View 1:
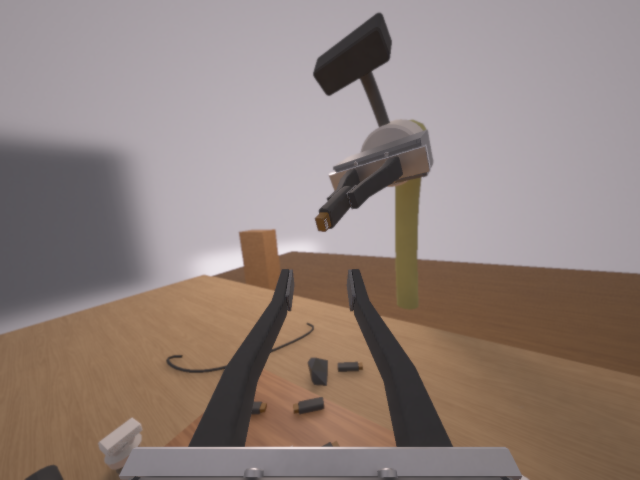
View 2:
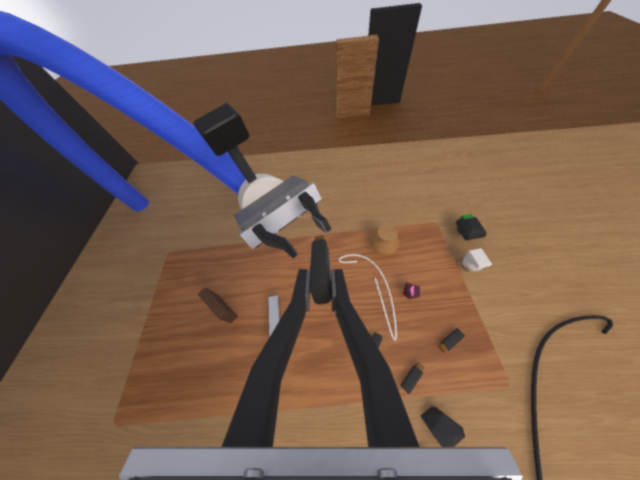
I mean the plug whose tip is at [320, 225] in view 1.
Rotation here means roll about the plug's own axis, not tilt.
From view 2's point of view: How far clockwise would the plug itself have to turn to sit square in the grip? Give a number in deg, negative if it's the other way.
12
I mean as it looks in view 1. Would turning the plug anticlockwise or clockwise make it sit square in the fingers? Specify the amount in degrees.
12° anticlockwise
